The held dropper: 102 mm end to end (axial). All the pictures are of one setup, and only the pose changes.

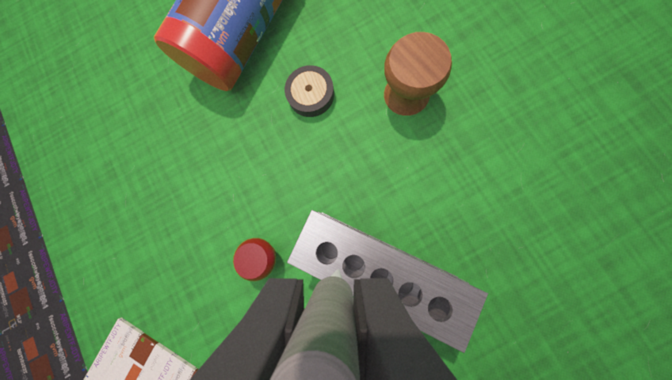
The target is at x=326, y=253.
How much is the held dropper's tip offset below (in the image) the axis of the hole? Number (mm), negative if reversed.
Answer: 7.5
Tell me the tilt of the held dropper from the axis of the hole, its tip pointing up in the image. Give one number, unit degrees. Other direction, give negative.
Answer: 0
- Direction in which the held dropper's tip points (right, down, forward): [0.04, 0.13, 0.99]

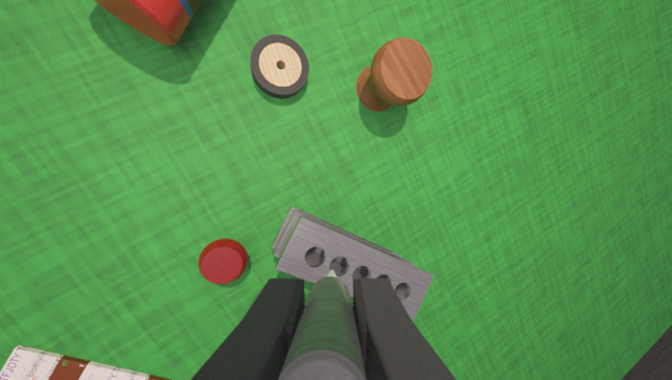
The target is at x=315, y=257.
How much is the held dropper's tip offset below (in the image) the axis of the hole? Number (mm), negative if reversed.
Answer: -2.1
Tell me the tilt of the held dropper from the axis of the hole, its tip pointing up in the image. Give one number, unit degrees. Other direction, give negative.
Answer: -13
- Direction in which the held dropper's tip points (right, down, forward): [0.00, 0.13, 0.99]

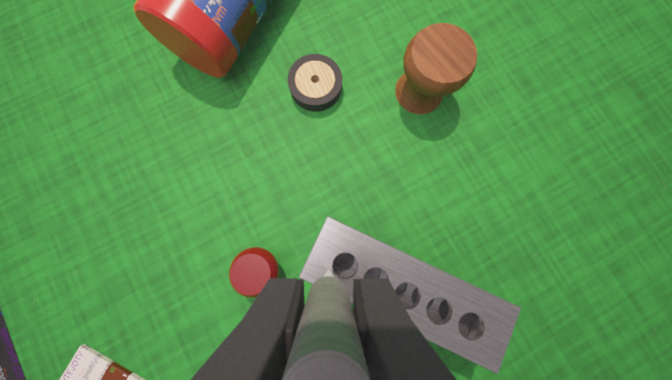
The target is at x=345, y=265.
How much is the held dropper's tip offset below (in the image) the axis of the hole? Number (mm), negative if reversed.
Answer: 3.1
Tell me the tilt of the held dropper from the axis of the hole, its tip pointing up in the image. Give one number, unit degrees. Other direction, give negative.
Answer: 0
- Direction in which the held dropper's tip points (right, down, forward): [-0.02, 0.13, 0.99]

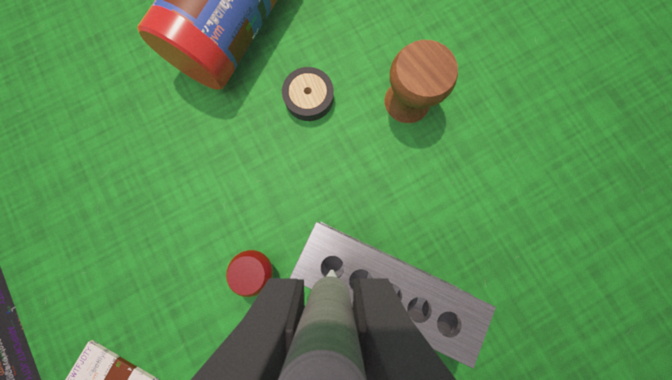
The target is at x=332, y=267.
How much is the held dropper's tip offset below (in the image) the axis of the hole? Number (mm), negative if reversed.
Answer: 0.0
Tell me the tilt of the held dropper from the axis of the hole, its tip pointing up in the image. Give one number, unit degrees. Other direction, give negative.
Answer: 0
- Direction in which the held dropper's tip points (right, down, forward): [0.00, 0.13, 0.99]

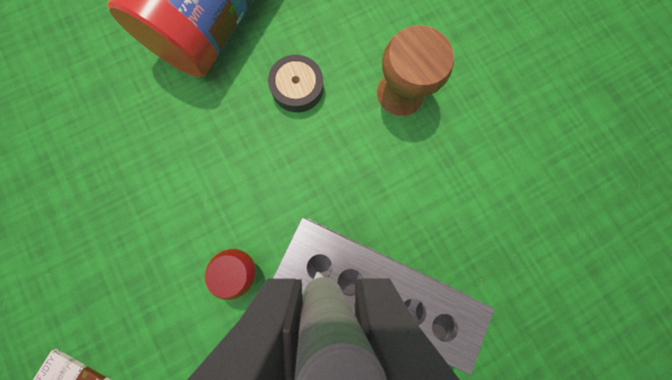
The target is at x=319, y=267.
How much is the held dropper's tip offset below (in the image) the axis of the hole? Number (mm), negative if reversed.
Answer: 3.6
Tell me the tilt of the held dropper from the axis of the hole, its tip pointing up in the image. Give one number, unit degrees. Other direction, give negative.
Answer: -1
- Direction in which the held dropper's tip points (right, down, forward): [-0.11, 0.15, 0.98]

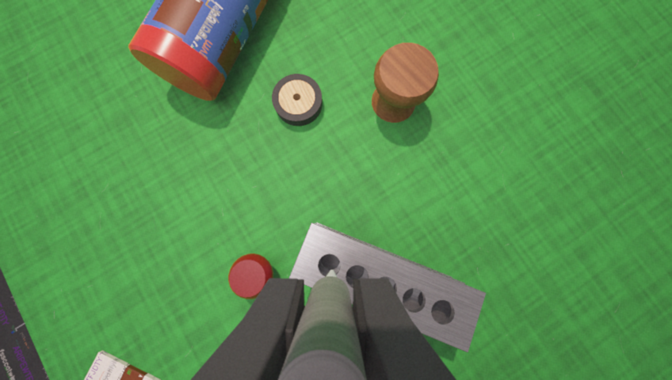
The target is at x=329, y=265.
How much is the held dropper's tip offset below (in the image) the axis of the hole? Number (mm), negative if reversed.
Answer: 0.1
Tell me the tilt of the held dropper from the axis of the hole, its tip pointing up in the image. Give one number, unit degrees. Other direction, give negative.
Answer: 0
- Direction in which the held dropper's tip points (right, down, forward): [0.00, 0.13, 0.99]

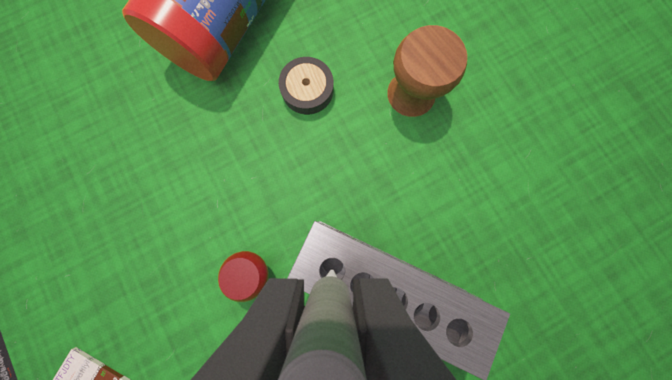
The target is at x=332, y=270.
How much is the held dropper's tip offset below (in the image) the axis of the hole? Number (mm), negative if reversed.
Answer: 0.5
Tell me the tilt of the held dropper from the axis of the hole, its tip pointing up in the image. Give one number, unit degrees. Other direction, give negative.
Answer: 0
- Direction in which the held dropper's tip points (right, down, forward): [0.00, 0.13, 0.99]

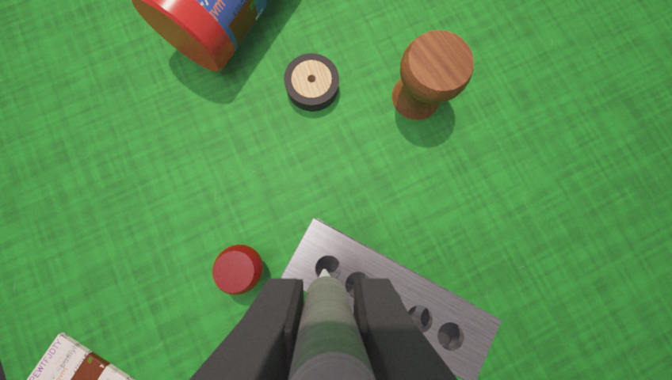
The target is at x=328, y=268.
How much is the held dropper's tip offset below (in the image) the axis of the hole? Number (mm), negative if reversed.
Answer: 1.2
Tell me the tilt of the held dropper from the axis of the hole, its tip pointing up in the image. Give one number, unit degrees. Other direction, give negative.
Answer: 0
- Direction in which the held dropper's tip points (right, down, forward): [-0.06, 0.12, 0.99]
